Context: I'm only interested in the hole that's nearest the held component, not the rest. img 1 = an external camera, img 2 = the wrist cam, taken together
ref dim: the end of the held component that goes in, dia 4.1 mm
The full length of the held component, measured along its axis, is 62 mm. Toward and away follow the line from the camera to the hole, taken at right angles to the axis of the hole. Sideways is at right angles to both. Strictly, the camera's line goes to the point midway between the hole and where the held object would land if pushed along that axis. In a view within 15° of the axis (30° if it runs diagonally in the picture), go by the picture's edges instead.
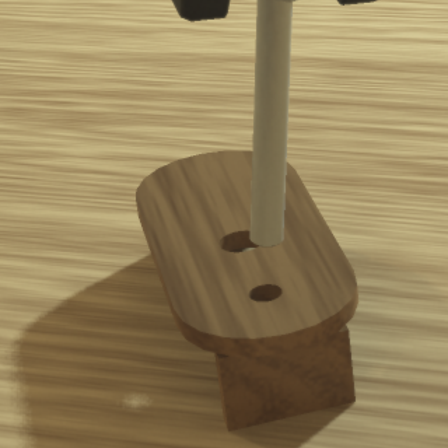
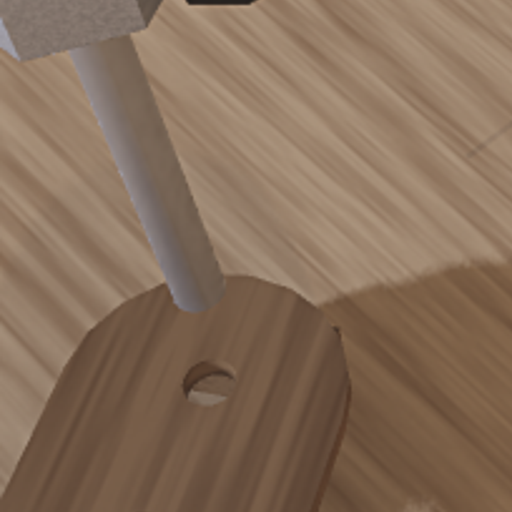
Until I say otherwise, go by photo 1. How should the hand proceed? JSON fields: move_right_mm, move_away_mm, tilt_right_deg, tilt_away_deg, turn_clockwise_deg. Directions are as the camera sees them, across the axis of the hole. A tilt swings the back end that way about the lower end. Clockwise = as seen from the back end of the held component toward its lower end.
{"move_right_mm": -0.9, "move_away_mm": 2.8, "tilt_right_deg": -7, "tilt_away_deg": 2, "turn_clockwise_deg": 0}
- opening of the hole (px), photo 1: (265, 293)
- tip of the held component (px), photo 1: (266, 240)
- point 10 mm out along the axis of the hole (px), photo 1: (257, 222)
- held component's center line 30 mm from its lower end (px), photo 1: (274, 12)
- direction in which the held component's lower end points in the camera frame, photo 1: [-0.06, 0.91, 0.42]
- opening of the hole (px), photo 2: (209, 382)
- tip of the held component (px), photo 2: (201, 293)
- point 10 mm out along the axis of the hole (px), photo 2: (191, 318)
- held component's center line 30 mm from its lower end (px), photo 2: (93, 27)
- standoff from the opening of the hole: 8.9 mm
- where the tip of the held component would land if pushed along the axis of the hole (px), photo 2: (217, 350)
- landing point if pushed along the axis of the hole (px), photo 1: (274, 303)

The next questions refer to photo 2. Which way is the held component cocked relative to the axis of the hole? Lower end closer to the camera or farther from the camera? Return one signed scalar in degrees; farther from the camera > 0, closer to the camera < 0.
-7

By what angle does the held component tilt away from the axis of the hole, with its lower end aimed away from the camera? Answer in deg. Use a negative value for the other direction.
-7
